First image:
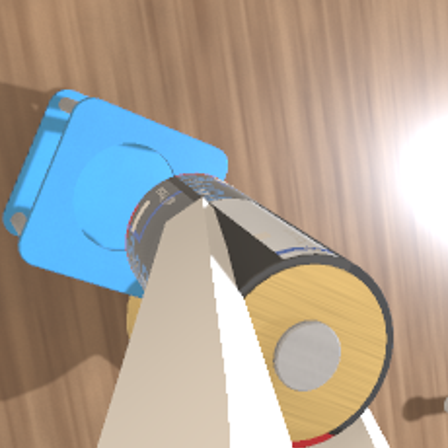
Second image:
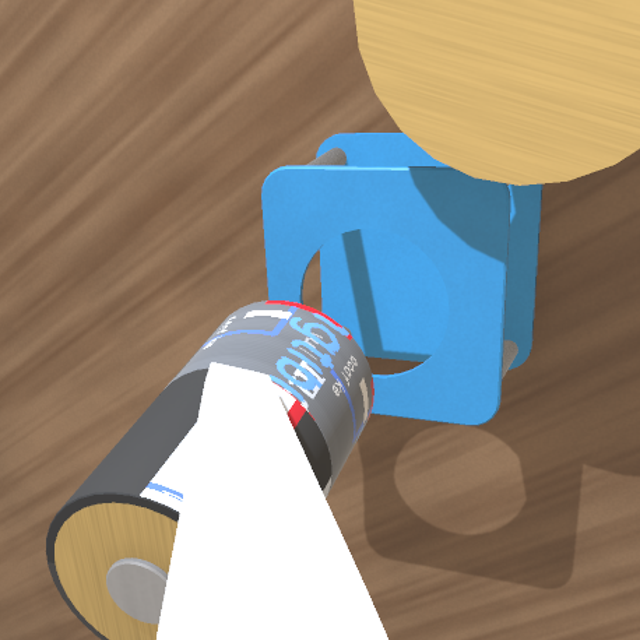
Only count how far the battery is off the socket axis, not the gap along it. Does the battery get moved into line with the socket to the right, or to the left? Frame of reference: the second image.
right
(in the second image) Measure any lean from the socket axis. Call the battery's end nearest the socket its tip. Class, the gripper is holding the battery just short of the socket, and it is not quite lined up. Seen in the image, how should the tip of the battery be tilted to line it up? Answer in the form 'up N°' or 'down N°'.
down 5°
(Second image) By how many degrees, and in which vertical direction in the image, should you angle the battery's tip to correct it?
5° down
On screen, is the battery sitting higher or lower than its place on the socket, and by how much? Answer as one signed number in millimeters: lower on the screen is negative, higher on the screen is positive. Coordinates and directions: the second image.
+1.3 mm
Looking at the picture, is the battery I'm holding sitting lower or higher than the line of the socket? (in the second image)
higher
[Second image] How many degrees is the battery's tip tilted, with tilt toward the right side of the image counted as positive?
-4°
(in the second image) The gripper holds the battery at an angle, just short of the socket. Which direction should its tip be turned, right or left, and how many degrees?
Right, 4 degrees
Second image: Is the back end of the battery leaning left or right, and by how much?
Right, 4°
